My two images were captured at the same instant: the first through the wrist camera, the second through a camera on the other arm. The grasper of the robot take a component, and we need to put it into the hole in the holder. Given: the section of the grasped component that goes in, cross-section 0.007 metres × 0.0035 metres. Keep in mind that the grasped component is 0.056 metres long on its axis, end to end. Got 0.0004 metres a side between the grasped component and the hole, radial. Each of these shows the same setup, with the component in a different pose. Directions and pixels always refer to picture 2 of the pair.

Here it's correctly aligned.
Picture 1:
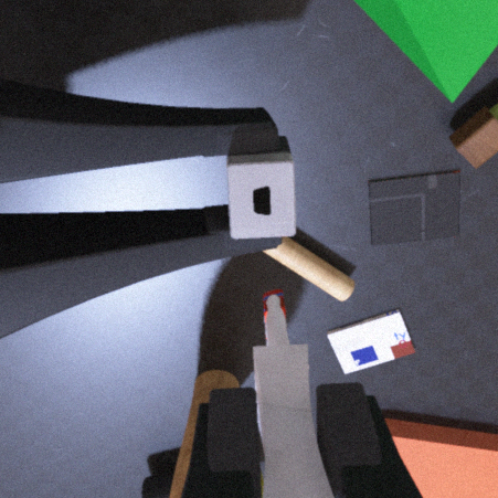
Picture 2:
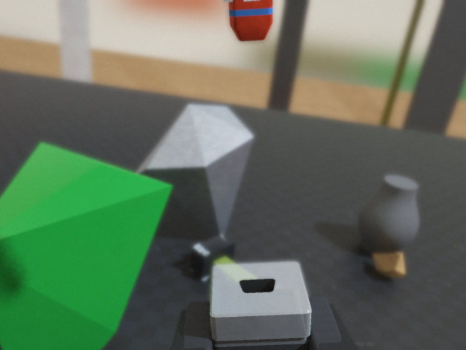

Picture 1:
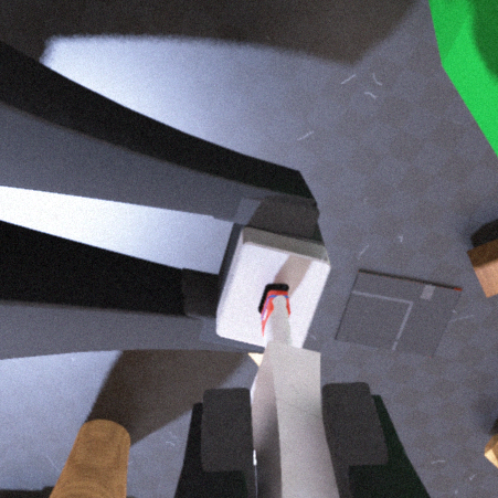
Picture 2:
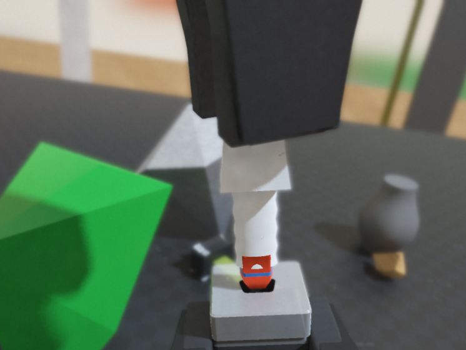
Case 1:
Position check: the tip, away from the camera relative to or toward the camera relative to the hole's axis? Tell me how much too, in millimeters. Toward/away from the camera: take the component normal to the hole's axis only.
0.0 mm

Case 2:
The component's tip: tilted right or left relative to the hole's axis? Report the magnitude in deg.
0°

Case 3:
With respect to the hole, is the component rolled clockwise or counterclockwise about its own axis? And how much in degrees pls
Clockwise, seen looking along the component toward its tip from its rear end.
0°

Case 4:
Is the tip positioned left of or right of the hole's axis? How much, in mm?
left, 0.1 mm

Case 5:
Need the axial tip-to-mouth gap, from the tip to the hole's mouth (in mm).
0.2 mm
